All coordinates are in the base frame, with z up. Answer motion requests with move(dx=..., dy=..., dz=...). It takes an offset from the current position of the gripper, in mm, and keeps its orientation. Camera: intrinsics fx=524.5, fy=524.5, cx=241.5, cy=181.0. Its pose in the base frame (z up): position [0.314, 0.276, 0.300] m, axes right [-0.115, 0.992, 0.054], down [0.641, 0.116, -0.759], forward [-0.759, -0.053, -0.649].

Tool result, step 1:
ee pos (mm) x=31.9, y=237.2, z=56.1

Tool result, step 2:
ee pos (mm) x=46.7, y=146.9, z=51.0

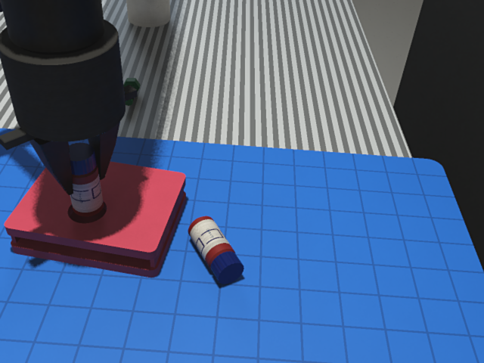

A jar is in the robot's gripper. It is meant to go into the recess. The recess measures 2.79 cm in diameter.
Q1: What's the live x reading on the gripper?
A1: 46.7
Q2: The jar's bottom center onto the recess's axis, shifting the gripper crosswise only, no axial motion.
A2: move(dx=1.8, dy=-0.4, dz=0.0)
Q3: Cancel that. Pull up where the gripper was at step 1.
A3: x=31.9, y=237.2, z=56.1
